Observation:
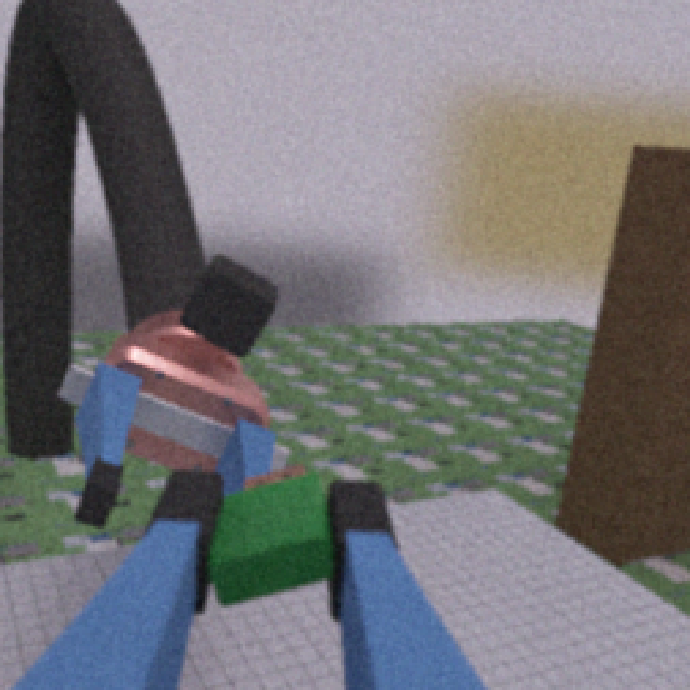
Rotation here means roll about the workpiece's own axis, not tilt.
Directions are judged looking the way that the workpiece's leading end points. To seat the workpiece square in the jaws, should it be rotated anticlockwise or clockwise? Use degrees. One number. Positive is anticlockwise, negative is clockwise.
-19
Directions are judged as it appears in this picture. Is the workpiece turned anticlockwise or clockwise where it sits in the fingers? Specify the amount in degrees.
Anticlockwise, 19 deg
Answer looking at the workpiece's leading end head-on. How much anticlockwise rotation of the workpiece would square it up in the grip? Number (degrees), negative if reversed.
19
